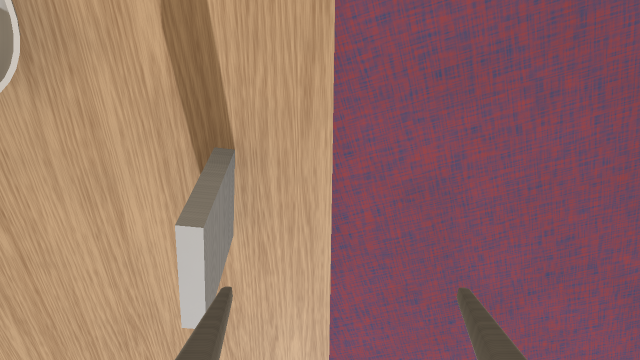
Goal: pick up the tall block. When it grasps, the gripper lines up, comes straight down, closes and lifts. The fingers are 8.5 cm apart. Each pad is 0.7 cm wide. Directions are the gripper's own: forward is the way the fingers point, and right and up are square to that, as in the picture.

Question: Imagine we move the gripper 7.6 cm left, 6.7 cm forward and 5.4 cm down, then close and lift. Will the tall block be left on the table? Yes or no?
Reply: No
